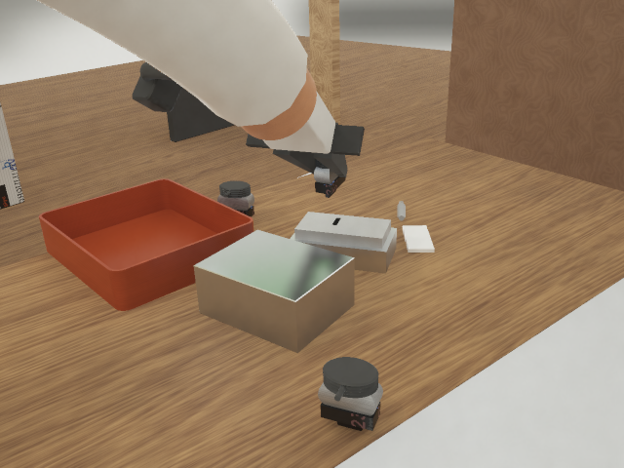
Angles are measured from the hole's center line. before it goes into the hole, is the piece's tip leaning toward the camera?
no
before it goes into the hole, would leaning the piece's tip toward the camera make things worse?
no
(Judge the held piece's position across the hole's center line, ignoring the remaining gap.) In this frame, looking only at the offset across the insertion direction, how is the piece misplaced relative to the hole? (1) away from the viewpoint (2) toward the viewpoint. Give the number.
1
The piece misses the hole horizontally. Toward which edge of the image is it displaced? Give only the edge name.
left
